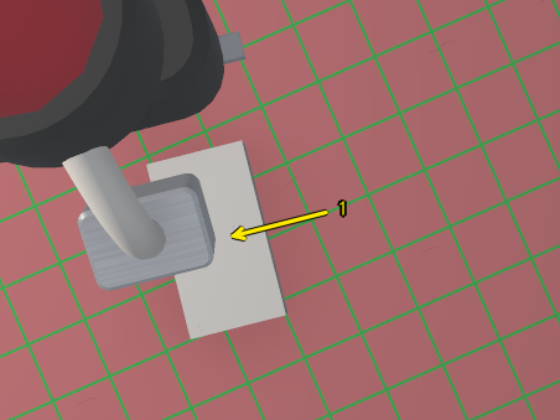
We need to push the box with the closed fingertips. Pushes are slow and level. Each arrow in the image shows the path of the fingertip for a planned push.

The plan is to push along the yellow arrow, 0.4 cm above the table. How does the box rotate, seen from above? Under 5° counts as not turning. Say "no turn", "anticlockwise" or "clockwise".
no turn
